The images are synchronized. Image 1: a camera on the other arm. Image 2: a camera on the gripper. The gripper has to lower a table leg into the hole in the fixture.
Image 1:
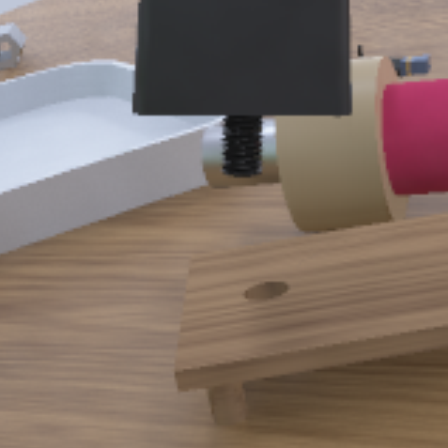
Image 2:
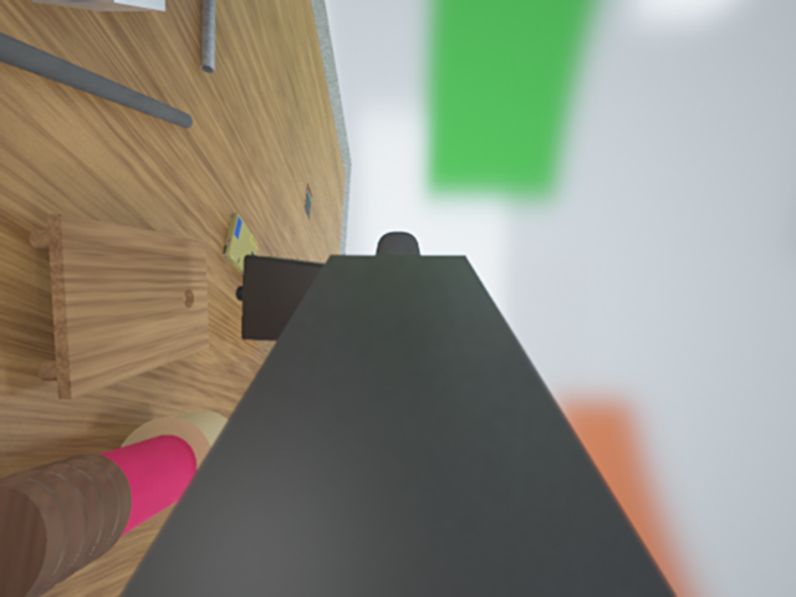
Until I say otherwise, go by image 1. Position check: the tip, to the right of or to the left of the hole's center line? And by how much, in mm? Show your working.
Tip at (242, 172), hole at (266, 290)
Gap along the axis ≈ 19.2 mm
Pushed straight in, it lands at (265, 296)
Its miss has a component of 2.0 px left
Scale that way ≈ 6.77 px/mm
Offset = 2.0 / 6.77 = 0.3 mm
Answer: 0.3 mm left
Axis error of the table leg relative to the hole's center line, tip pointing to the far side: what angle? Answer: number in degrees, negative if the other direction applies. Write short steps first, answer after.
If it were straight, the table leg would be seen about 74° from end-on
It's seen about 77° from end-on
Its tail end leans 77 - 74 = 3° to the far side, so its tip points to the near side
Answer: -3
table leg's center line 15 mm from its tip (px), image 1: (243, 67)
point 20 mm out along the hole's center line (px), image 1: (242, 163)
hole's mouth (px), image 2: (188, 298)
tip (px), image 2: (240, 293)
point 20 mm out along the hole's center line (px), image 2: (242, 298)
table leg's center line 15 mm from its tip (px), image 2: (276, 296)
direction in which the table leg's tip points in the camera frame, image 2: [-0.98, -0.08, 0.18]
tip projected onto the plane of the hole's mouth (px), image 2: (188, 293)
